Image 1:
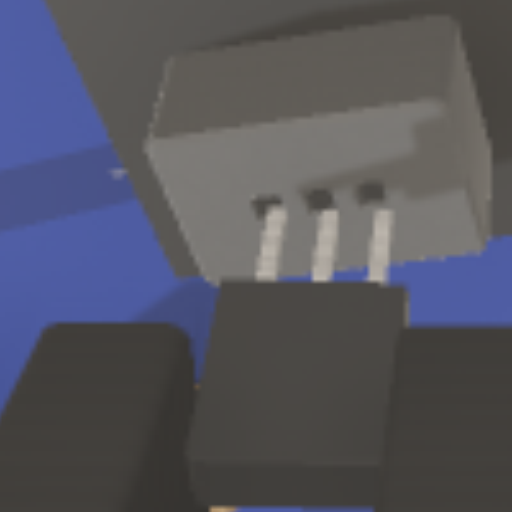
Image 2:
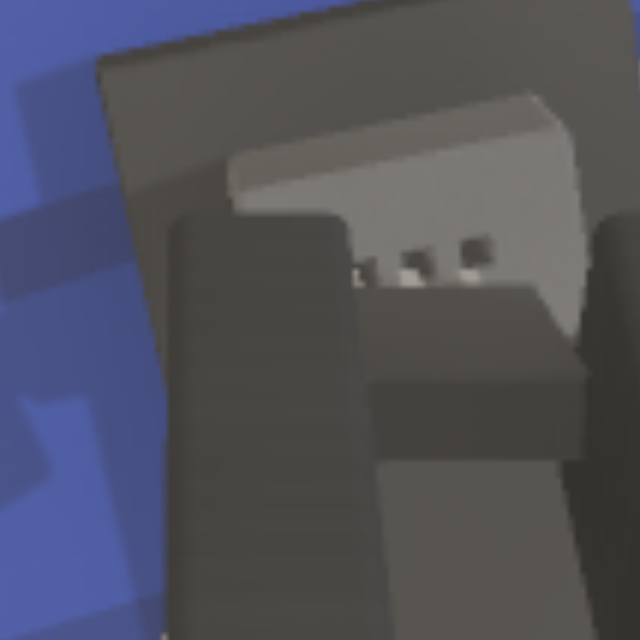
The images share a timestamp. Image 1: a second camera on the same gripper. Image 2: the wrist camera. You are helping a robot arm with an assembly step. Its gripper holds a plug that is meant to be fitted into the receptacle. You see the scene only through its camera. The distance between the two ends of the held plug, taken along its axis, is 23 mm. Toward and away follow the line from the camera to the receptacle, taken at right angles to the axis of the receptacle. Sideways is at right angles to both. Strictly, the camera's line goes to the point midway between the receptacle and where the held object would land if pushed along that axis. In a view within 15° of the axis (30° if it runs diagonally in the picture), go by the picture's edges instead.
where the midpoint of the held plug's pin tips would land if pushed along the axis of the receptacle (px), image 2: (402, 269)
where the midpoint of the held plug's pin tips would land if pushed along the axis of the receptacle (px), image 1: (333, 199)
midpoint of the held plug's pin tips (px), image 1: (331, 215)
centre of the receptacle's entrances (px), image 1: (319, 201)
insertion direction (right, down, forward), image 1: [0.03, -0.76, 0.65]
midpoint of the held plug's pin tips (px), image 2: (406, 277)
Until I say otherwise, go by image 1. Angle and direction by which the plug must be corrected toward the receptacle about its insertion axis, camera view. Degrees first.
12° counterclockwise
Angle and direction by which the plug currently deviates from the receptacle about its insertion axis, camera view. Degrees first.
12° clockwise
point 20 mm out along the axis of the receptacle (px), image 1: (284, 427)
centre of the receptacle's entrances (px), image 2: (418, 265)
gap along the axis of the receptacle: 2 mm
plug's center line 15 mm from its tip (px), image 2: (444, 363)
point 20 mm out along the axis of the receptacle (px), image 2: (473, 382)
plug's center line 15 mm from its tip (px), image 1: (305, 382)
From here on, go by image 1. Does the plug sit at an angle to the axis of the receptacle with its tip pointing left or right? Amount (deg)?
0 deg
